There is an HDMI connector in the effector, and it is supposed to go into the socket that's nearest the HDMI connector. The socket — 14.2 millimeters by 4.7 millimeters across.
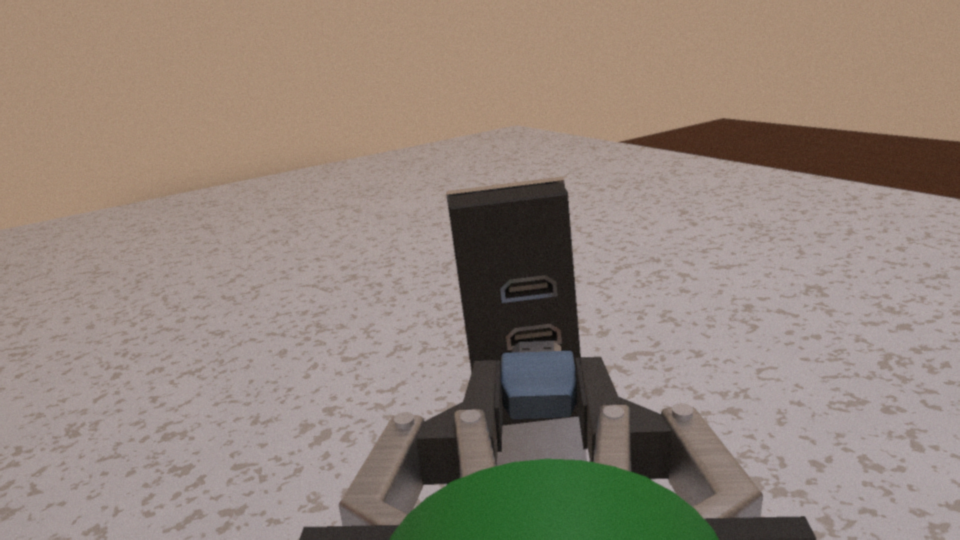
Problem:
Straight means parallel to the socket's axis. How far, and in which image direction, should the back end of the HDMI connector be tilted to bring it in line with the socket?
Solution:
5° to the right
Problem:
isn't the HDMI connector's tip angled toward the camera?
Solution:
yes
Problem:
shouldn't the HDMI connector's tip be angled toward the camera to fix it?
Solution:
no
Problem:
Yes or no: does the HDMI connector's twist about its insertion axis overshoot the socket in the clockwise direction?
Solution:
Yes
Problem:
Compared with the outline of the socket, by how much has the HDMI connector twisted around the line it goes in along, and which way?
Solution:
Clockwise, 3°.
